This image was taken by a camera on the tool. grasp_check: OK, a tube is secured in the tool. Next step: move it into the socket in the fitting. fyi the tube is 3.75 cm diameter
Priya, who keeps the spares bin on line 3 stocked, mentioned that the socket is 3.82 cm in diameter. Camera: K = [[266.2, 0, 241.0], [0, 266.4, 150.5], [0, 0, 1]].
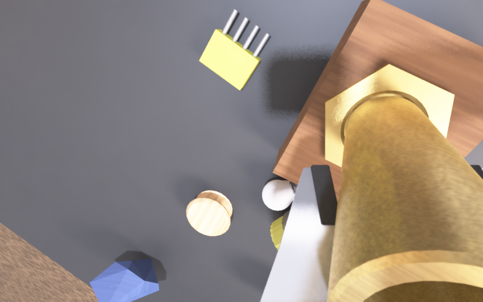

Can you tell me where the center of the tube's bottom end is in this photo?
(384, 132)

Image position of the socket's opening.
(383, 130)

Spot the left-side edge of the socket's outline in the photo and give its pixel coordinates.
(344, 127)

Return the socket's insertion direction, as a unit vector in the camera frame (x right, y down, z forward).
[0.24, -0.42, 0.88]

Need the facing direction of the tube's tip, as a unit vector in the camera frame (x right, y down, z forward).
[0.37, -0.37, 0.85]

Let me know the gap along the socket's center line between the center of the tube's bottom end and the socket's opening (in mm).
3

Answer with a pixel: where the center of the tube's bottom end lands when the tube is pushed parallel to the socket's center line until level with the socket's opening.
(383, 130)

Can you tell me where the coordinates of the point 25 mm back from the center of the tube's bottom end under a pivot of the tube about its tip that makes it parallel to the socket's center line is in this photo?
(397, 152)

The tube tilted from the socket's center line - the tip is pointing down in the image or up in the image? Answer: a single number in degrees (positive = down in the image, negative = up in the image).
2.1

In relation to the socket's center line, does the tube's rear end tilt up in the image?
Yes

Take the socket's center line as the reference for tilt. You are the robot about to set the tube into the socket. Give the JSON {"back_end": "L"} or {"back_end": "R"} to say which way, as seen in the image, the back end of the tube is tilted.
{"back_end": "L"}

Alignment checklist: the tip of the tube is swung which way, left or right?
right

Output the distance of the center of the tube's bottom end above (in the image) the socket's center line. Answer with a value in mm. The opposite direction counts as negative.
0

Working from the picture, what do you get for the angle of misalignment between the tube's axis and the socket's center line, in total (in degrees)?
7.7
